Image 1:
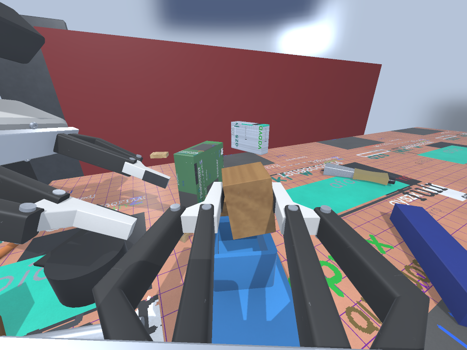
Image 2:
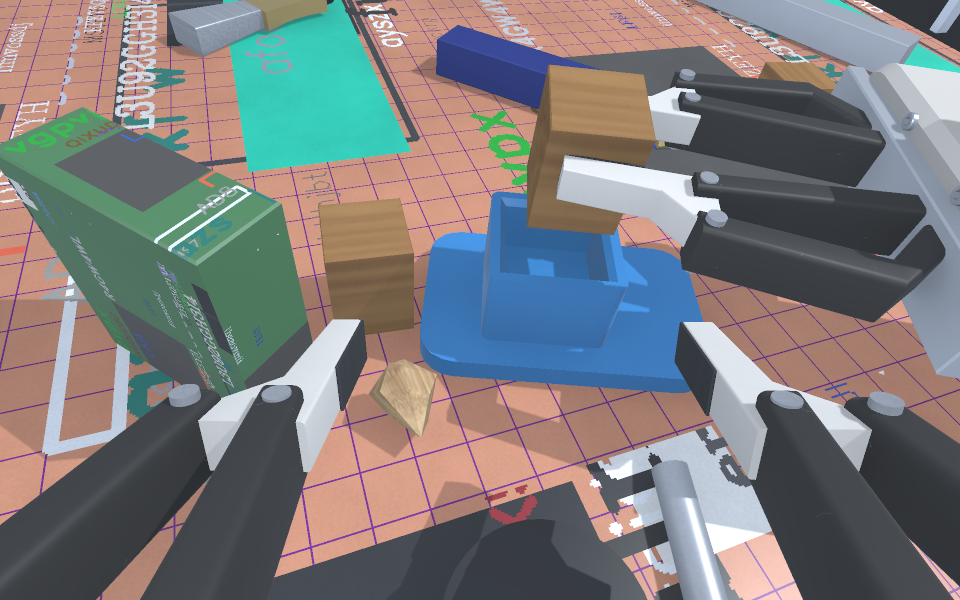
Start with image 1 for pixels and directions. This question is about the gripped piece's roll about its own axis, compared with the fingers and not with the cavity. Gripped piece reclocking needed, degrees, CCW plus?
-7°

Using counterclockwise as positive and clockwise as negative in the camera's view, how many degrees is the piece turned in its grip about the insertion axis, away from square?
+7°

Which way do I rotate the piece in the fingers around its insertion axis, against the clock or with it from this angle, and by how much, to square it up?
With the clock, 7°

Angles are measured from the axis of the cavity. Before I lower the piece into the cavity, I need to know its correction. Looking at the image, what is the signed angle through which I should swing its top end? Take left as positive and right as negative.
-8°

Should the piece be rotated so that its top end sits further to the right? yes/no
yes

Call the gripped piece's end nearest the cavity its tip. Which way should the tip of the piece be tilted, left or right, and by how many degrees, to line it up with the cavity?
Left, 8 degrees

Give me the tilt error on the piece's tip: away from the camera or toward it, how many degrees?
Away from the camera, 2°

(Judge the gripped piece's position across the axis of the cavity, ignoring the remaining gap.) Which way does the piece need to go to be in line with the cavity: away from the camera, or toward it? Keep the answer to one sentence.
It needs to go away from the camera.

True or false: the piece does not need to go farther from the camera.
False

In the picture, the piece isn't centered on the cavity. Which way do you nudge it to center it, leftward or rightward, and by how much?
Leftward, 7 mm

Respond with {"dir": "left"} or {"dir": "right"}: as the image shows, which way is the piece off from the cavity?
{"dir": "right"}
